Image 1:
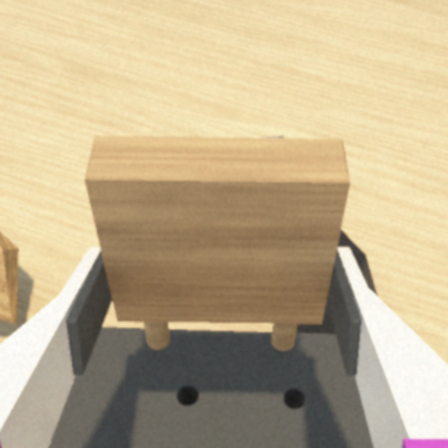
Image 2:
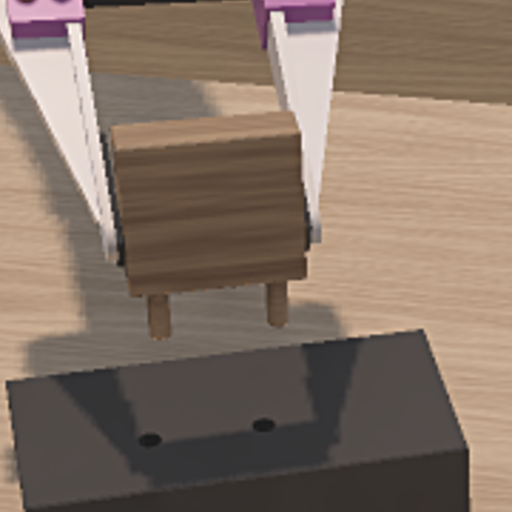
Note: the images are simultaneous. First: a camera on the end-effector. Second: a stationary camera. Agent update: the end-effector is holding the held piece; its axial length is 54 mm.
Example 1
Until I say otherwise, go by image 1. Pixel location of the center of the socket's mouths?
(241, 397)

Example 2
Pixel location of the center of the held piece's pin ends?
(220, 341)

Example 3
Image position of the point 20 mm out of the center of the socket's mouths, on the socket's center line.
(244, 359)

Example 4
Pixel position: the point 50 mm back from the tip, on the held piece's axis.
(218, 175)

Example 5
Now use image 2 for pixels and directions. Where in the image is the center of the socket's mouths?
(207, 432)

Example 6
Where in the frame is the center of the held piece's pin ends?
(220, 329)

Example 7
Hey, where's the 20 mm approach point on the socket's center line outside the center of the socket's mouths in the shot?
(199, 364)

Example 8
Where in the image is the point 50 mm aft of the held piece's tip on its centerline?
(207, 144)

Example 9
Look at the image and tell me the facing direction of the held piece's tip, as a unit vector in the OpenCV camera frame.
[-0.08, 0.74, 0.67]

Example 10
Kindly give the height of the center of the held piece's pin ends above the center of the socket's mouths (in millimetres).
29 mm

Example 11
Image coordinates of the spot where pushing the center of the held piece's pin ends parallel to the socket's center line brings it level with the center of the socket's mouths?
(229, 428)

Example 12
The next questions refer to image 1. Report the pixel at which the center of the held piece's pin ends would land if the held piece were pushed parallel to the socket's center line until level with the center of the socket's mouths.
(219, 398)

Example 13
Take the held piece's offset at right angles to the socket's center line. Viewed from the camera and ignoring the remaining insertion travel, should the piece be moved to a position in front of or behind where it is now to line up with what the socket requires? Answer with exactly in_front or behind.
behind

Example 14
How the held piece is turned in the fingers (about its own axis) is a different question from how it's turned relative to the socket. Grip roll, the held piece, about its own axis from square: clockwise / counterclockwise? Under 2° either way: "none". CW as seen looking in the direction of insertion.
none

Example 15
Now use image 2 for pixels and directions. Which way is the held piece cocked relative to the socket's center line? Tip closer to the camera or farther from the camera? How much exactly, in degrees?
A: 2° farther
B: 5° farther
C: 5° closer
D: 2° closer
A

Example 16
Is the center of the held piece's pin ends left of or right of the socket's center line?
right
